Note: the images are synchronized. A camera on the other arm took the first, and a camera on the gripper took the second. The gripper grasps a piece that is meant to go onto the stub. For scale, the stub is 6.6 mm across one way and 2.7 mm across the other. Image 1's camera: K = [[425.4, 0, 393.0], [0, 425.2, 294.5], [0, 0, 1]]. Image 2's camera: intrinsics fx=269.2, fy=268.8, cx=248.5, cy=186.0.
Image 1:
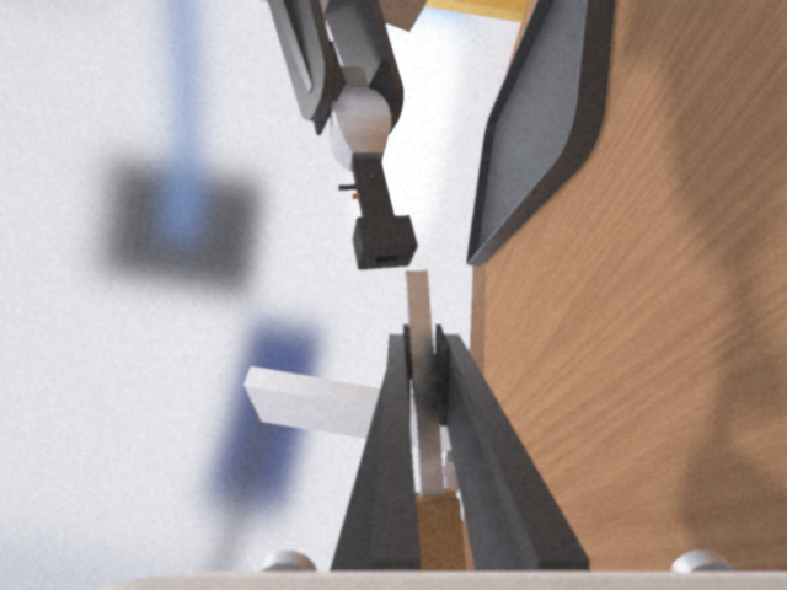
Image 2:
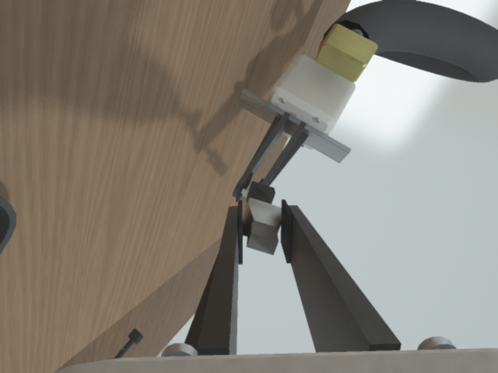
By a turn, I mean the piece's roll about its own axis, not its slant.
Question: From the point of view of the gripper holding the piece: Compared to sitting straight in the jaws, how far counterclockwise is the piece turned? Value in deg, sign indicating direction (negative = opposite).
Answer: -18

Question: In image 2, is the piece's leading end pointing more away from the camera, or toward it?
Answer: Away
